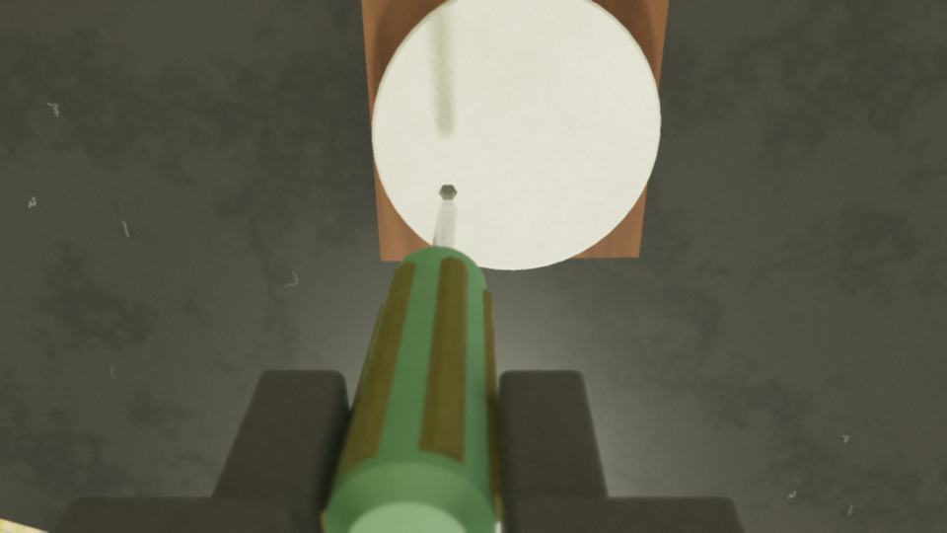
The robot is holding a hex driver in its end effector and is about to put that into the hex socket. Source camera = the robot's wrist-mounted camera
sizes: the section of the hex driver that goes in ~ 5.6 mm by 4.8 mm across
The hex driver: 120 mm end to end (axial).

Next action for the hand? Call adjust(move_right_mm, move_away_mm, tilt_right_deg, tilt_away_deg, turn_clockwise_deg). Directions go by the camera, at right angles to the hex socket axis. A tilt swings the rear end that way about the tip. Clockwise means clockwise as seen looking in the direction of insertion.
adjust(0.0, 0.0, 2, 1, 0)

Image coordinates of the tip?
[447, 208]

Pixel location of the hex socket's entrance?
[448, 192]

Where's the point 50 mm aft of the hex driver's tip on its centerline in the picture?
[439, 284]

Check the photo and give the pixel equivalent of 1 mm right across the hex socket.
3.2

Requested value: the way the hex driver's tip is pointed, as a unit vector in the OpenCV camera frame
[0.00, -0.41, 0.91]

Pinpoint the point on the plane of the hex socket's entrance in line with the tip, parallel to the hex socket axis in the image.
[448, 192]

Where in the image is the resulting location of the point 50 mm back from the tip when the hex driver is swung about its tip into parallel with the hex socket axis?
[446, 287]
